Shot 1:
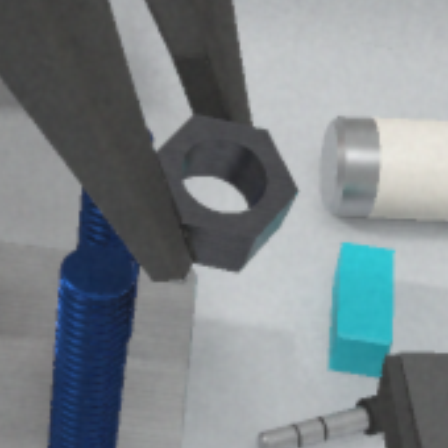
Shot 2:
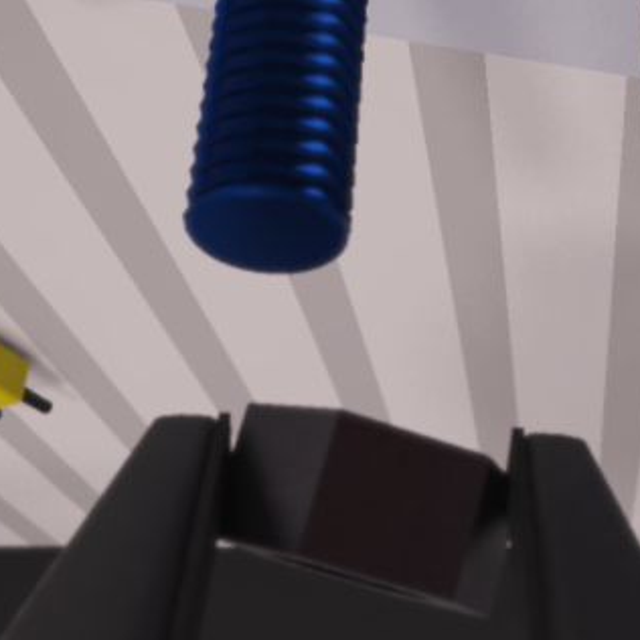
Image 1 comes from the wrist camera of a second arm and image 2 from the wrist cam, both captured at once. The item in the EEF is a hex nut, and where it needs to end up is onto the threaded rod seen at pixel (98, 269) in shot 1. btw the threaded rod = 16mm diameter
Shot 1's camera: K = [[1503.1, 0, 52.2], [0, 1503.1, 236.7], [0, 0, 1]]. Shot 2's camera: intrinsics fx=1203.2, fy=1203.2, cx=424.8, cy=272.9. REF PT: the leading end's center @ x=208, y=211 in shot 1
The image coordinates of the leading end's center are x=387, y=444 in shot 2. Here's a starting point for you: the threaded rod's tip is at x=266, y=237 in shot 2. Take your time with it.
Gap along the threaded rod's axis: 13.3 mm
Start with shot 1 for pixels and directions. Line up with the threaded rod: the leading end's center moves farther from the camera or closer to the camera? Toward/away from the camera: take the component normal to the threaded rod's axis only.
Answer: Closer
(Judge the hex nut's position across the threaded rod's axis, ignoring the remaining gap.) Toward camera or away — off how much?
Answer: 6.6 mm away from the camera.
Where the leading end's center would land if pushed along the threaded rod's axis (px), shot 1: x=201, y=259
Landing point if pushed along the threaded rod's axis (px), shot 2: x=393, y=327
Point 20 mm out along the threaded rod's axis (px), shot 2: x=244, y=437
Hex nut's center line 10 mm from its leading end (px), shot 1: x=220, y=185
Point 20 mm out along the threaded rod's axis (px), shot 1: x=104, y=195
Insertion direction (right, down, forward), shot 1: [-0.04, 0.74, 0.67]
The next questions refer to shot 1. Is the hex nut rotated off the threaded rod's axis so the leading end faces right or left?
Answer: Left
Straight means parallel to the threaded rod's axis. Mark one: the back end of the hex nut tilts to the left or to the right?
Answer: right
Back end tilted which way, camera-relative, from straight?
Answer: Toward the camera.
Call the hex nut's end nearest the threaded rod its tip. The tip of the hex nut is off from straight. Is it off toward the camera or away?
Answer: away
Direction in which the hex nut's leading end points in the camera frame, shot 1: [-0.14, 0.50, 0.85]
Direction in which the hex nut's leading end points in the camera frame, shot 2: [0.26, -0.92, 0.29]
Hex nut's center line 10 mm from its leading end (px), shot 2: x=360, y=541
